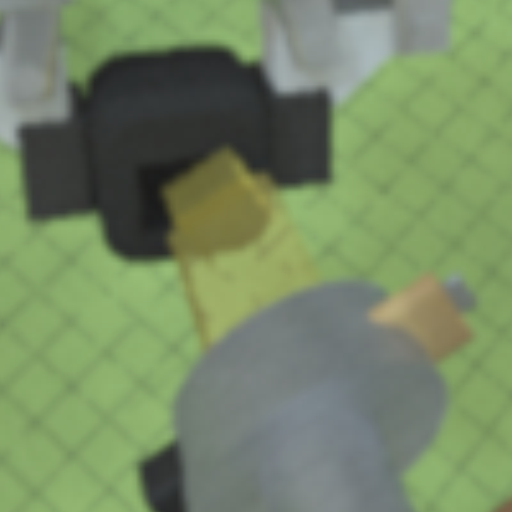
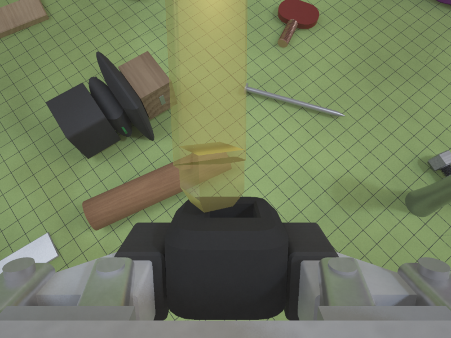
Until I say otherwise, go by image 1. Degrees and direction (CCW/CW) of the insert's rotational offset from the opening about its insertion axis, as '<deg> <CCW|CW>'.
30 CCW

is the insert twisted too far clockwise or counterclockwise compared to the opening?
counterclockwise

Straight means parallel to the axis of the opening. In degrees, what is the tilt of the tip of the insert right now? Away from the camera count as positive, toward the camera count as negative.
+3°

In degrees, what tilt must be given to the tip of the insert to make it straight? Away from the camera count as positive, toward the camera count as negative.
-3°

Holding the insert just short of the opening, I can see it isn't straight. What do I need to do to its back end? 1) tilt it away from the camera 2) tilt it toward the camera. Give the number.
1

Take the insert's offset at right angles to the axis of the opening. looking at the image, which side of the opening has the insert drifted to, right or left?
right

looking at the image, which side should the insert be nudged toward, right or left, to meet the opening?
left

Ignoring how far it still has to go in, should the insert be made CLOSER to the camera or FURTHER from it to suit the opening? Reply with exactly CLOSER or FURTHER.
FURTHER
